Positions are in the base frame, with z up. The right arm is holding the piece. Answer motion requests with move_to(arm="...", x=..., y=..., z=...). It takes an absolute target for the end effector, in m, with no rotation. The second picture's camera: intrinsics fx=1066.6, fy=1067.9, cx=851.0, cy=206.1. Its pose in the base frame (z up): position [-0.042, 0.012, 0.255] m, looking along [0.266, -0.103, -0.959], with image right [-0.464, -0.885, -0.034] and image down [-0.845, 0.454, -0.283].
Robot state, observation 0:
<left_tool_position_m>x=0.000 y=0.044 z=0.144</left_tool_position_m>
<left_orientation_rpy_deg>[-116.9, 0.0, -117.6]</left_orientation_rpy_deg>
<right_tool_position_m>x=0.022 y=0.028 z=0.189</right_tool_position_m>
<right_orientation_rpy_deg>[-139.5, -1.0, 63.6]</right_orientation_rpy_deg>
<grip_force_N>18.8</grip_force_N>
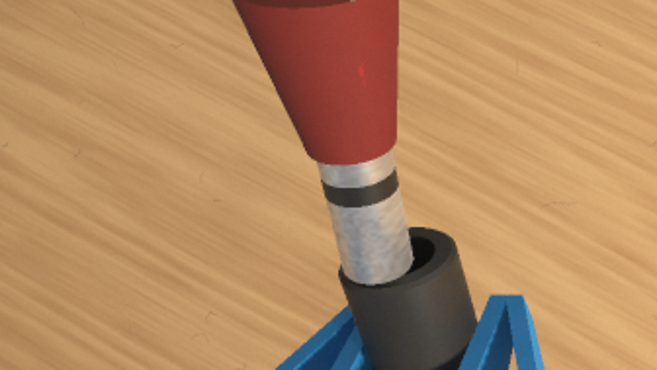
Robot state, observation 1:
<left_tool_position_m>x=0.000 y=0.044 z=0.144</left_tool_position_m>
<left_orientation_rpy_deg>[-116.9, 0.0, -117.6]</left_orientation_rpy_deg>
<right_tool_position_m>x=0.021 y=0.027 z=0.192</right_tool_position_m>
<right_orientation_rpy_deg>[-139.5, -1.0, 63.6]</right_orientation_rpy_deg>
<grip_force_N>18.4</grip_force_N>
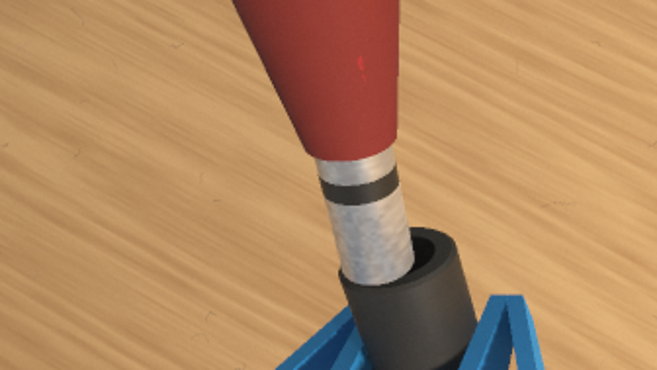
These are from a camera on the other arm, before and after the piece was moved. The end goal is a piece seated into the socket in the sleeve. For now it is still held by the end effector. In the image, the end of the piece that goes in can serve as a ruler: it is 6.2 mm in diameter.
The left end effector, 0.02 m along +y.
move_to(arm="left", x=0.000, y=0.064, z=0.144)
